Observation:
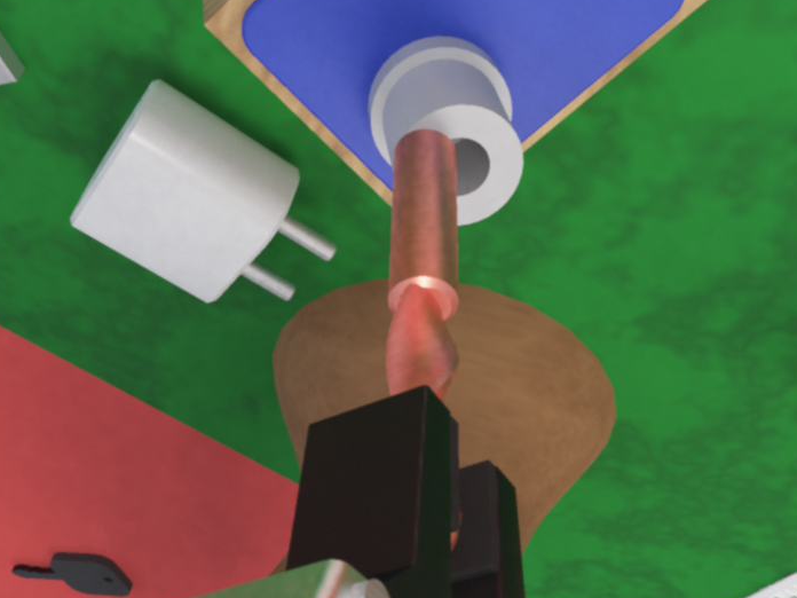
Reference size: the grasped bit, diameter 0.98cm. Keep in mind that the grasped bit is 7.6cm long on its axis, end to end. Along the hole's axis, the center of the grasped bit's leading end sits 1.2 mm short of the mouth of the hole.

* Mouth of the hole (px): x=458, y=167
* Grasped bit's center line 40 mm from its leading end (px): x=422, y=338
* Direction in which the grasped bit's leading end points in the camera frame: [0.01, -0.78, 0.63]
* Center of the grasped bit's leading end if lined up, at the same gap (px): x=459, y=170
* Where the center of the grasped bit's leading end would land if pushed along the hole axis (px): x=424, y=147
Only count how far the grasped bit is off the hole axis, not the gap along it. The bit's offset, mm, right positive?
-4.2 mm
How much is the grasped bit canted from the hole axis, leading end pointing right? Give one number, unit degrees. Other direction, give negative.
11
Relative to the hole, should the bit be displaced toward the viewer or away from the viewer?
Away from the viewer
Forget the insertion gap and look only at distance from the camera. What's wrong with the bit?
Too close to the camera.
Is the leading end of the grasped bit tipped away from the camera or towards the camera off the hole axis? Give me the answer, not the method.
Towards
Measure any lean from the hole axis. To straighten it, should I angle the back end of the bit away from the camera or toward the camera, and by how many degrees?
Toward the camera, 11 degrees
